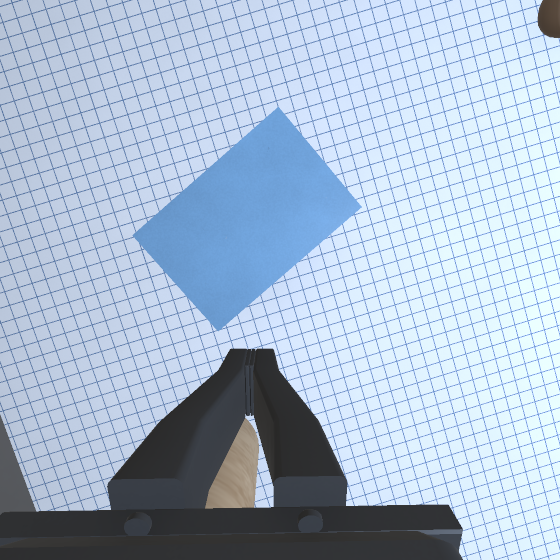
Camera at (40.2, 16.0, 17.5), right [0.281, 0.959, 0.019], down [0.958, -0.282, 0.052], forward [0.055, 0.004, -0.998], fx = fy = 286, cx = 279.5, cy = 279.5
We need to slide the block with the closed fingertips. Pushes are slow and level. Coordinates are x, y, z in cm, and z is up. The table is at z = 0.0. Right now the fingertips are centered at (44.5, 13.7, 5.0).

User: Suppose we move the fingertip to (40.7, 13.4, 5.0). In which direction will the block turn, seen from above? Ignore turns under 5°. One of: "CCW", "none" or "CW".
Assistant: CW

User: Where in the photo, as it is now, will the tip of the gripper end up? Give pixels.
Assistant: (221, 292)

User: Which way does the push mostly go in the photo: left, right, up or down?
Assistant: up

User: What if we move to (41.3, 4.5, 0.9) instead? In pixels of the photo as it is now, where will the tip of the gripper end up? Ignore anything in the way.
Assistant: (89, 338)

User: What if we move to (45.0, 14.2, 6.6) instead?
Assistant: (265, 393)

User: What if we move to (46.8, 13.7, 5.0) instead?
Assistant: (266, 419)
